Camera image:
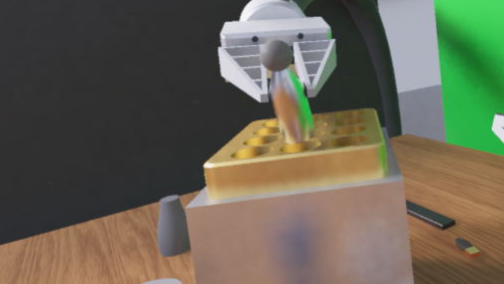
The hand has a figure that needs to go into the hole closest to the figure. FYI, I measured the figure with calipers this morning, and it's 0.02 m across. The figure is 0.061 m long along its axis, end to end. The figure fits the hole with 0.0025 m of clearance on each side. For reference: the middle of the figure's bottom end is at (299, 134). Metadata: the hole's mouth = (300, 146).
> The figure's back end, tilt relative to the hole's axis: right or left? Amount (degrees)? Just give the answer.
left, 8°
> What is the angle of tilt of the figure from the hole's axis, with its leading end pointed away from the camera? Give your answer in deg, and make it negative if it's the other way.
19
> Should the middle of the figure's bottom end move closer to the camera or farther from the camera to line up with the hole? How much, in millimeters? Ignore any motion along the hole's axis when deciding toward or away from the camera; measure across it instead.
Unclear from this view: somewhere between 1 mm farther and 12 mm farther. A closer look or another angle would help.
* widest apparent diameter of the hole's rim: 42 px
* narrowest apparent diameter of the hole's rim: 10 px
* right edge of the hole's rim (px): (320, 143)
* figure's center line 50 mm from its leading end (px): (277, 60)
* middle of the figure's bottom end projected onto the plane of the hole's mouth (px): (300, 147)
